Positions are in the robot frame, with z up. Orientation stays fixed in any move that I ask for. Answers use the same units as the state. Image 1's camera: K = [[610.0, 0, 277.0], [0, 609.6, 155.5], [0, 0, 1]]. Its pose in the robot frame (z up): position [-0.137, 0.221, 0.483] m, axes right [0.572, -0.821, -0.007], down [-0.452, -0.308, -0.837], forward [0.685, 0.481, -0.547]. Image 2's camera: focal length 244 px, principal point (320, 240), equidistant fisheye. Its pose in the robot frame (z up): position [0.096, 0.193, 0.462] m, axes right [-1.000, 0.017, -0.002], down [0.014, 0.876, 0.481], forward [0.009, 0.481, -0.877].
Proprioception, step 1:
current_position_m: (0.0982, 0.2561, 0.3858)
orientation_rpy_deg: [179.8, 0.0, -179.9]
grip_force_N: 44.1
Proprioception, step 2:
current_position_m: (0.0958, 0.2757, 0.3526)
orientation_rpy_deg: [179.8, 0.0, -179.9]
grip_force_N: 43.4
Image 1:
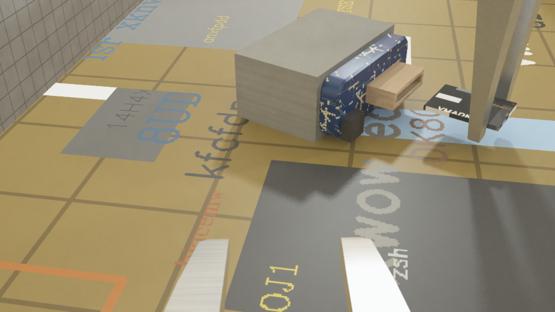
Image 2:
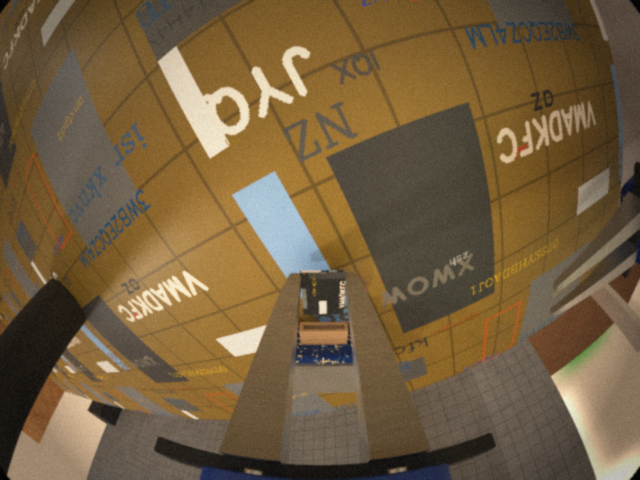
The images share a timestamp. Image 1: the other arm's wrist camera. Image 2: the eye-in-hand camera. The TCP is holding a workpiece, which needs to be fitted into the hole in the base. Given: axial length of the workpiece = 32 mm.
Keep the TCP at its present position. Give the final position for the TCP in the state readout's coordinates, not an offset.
(0.0958, 0.2757, 0.3526)
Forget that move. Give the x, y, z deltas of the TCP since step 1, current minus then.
(-0.0024, 0.0196, -0.0332)
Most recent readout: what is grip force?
43.4 N
